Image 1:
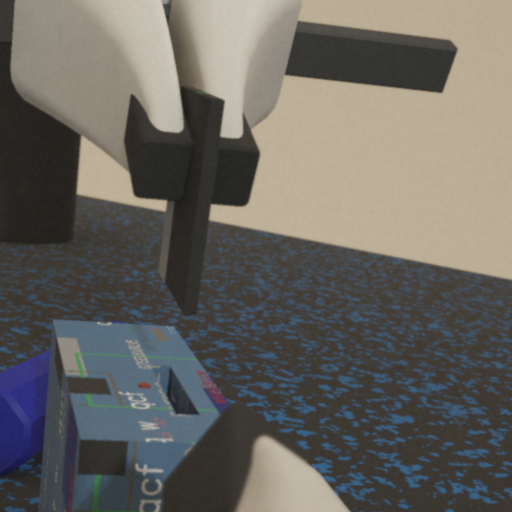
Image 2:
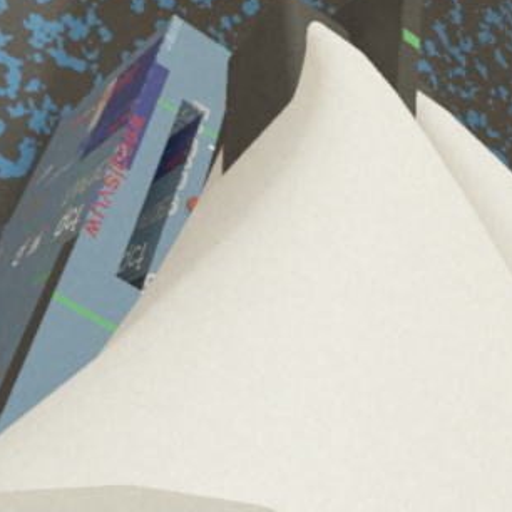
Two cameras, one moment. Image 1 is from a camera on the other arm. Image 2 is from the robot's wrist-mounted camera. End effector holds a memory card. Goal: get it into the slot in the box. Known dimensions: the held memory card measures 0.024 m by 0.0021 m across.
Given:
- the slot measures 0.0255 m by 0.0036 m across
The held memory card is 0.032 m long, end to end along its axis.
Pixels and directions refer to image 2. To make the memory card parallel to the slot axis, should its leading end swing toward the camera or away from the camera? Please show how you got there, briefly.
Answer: If it were straight, the memory card would be seen about 37° from end-on
It's seen about 40° from end-on
Its rear end leans 40 - 37 = 3° away from the camera, so its leading end points toward the camera
Final answer: away
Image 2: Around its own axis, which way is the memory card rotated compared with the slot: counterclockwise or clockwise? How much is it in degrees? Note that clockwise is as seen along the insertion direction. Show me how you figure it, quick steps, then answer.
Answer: Across its leading end, its midline runs from (202, 186) to (217, 195)
Matched to the slot, that would run from (202, 186) to (217, 195)
So it's rolled about 0°
Final answer: 0 deg
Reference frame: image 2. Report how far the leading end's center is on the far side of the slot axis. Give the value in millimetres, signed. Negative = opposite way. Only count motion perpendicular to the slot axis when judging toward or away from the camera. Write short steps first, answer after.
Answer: Image 2: leading end at (210, 190), slot at (164, 186)
Image 1: leading end at (175, 292), slot at (172, 388)
Let g be the gap along the axis, d the offset away from image 2's camera, and s the offset downward in image 2
s ≈ 3.2 mm
In image 2 it looks 4.0 mm out along the axis: 0.56 g + 0.83 d - 0.02 s = 4.0
In image 1 it looks 15.4 mm out along the axis: 0.96 g - 0.27 d + 0.11 s = 15.4
Solving: g = 14.3 mm, d = -4.8 mm
Final answer: -4.8
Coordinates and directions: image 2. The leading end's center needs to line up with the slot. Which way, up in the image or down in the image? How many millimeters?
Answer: up, 3.2 mm
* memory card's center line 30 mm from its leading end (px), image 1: (199, 105)
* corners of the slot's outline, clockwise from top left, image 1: (149, 364), (170, 365), (200, 415), (175, 414)
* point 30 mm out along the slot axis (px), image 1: (192, 201)
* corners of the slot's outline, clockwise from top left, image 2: (182, 98), (204, 112), (141, 291), (115, 276)
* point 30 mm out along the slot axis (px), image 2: (306, 92)
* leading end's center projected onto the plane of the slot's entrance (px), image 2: (148, 228)
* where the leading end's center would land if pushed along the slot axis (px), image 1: (167, 377)
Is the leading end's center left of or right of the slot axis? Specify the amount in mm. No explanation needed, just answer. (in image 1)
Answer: left, 1.1 mm
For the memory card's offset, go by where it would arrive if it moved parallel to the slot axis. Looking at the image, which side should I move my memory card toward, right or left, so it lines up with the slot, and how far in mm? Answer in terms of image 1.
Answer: Right, 1.1 mm
